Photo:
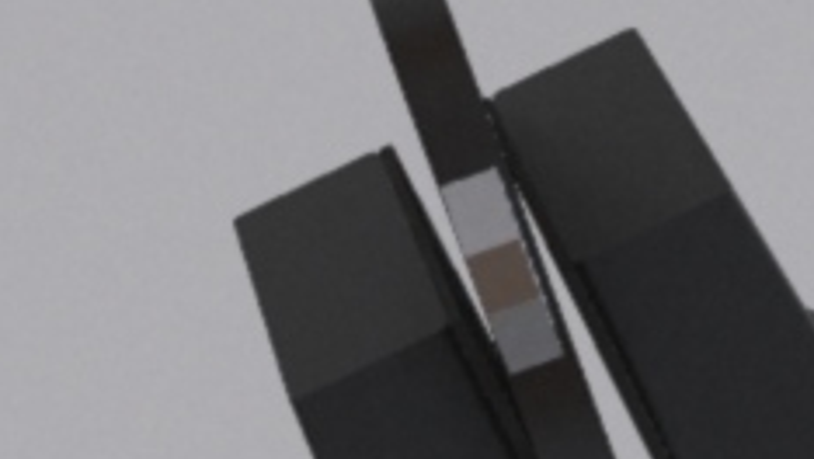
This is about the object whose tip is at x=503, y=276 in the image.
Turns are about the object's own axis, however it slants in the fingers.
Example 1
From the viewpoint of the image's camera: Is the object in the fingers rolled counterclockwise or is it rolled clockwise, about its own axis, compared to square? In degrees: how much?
Clockwise, 6.0°
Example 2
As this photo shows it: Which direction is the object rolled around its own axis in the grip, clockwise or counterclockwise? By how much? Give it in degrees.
Clockwise, 6.0°
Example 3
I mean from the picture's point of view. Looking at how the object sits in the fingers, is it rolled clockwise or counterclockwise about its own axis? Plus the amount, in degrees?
Clockwise, 6.0°
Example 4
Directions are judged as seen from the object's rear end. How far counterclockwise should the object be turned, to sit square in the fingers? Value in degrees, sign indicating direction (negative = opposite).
-6.0
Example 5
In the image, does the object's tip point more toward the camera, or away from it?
Toward
